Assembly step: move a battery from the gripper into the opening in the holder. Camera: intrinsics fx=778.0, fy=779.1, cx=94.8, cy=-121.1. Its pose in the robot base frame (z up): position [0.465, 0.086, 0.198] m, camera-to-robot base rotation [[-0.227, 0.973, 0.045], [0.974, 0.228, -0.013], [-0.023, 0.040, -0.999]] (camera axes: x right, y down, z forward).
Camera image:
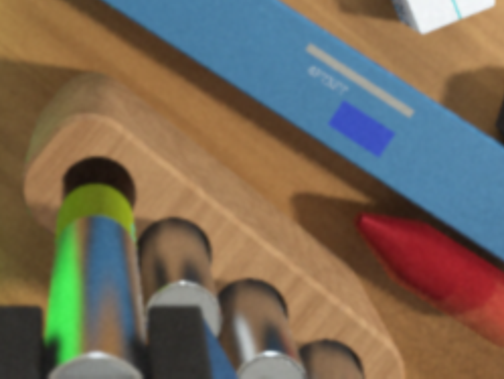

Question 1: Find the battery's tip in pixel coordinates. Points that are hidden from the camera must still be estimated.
(95, 221)
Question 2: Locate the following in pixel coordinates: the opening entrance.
(97, 194)
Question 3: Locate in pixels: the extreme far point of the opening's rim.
(95, 232)
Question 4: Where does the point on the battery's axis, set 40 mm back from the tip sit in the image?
(95, 359)
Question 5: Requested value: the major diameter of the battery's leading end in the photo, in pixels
76 px
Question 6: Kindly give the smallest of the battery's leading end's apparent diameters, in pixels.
74 px
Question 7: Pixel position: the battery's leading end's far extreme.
(93, 258)
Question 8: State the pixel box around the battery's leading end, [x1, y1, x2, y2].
[57, 183, 133, 258]
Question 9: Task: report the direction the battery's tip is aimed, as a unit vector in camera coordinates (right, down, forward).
[0.00, -0.03, 1.00]
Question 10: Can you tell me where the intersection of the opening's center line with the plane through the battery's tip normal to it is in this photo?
(95, 246)
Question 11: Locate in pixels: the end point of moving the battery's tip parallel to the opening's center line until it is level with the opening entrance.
(97, 171)
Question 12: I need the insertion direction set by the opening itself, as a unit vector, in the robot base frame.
[0.00, 0.00, -1.00]
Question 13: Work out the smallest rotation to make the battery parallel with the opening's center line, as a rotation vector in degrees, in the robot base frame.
[1, 1, 0]
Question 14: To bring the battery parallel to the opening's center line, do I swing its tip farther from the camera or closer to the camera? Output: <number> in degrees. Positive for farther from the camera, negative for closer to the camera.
0
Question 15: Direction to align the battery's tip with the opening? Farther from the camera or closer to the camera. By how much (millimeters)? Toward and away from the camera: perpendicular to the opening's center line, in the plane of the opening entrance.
farther, 4.9 mm
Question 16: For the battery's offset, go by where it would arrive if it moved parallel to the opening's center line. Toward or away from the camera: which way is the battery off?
Toward the camera
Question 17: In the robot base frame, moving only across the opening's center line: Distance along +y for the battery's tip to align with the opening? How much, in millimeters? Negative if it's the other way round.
1.1
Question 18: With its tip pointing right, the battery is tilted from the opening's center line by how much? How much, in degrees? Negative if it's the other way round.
-1
